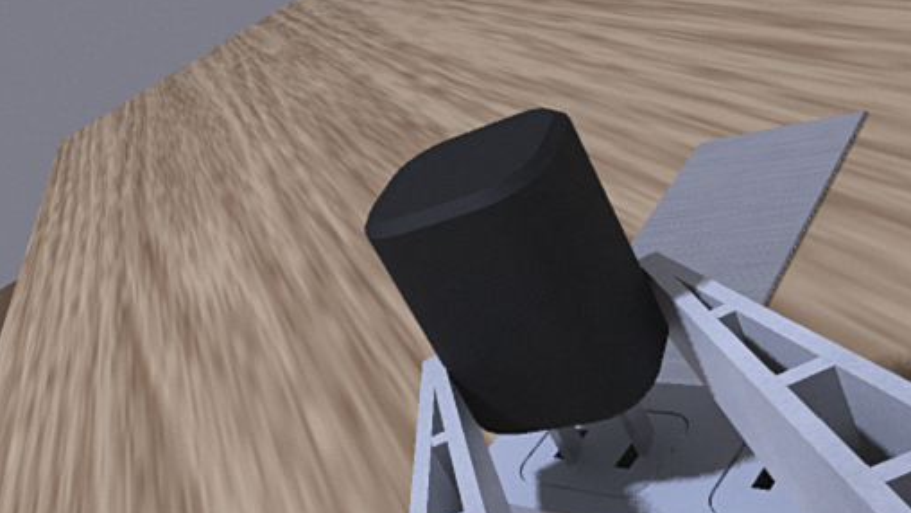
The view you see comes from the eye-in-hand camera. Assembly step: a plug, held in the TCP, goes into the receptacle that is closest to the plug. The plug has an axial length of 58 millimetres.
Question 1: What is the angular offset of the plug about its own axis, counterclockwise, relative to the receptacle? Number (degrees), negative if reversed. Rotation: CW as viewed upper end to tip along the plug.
19.6
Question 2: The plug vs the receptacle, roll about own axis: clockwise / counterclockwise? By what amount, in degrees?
Counterclockwise, 19.6°
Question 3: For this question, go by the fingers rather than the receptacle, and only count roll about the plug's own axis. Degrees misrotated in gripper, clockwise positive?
+28.2°
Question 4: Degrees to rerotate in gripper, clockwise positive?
-28.2°
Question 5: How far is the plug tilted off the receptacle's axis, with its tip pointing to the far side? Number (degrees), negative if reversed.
-0.1
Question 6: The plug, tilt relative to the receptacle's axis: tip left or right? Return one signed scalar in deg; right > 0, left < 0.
1.6
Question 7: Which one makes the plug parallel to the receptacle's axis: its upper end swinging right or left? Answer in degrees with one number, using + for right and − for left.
1.6
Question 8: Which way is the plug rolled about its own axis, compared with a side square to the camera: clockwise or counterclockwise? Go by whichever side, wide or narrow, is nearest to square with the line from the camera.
Clockwise
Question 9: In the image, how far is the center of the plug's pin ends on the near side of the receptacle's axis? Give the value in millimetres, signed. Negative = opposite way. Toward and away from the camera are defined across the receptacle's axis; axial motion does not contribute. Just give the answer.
2
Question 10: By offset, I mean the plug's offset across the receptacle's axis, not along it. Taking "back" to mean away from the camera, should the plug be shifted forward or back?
back
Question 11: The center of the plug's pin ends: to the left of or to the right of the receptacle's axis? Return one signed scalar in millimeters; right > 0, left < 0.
1
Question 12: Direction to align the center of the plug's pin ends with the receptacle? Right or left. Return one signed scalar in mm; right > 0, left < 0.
-1
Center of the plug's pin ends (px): x=611, y=450
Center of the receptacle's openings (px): x=601, y=448
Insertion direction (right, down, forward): [0.49, 0.79, 0.37]
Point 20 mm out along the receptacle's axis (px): x=556, y=357
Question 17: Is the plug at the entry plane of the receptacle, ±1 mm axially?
Yes
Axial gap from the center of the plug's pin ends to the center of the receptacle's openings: 0 mm
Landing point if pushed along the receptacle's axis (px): x=612, y=451
